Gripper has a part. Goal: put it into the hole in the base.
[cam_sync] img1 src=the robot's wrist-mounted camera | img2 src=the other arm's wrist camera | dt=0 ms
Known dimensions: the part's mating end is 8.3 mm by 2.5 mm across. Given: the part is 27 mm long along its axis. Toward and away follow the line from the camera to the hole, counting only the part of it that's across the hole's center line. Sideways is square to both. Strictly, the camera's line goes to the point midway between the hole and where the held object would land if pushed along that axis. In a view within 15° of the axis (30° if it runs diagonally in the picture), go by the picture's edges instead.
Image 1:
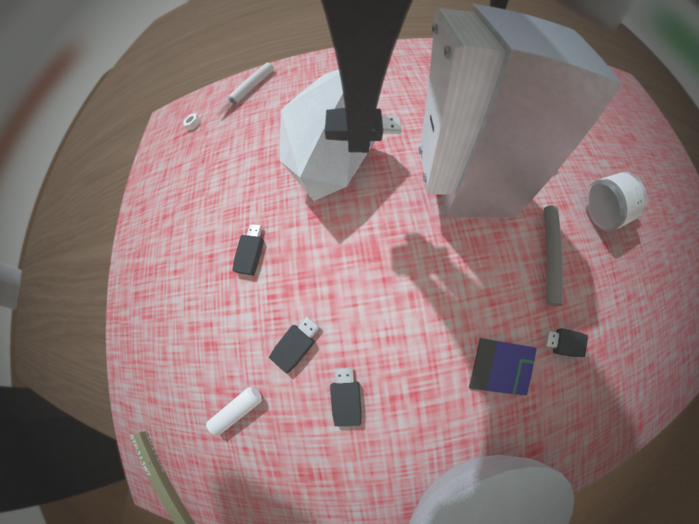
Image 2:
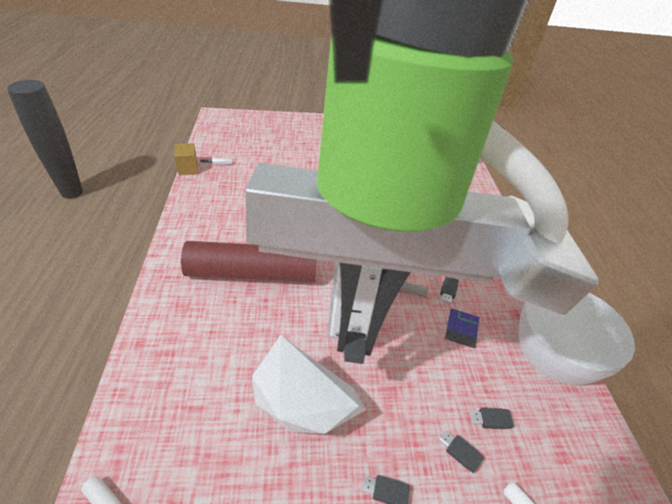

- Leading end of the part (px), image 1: (400,125)
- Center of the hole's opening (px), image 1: (432,123)
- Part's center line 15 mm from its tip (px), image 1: (359,124)
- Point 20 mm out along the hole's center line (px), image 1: (378,124)
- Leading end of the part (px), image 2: (355,326)
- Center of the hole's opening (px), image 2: (355,311)
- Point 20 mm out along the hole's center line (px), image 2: (353,336)
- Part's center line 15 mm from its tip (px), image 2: (355,344)
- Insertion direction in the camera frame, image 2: [0.08, -0.69, 0.72]
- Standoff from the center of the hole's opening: 11.9 mm
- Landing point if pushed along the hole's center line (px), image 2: (356,311)
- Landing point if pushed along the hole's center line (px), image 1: (432,125)

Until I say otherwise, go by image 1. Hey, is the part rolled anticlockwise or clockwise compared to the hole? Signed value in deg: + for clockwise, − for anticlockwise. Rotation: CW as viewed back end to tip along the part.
2

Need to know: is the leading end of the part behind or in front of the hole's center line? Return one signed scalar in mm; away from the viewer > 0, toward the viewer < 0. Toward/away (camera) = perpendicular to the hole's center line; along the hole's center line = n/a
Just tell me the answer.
-0.5

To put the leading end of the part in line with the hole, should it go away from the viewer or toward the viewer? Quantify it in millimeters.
0.5 mm away

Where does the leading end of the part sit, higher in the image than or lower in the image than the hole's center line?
Lower

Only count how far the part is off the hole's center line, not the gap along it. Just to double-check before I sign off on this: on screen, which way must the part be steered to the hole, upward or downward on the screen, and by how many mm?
Upward, 0.8 mm

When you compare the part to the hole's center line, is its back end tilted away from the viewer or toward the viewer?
Toward

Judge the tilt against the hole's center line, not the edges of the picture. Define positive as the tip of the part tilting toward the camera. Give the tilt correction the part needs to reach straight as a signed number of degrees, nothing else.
5
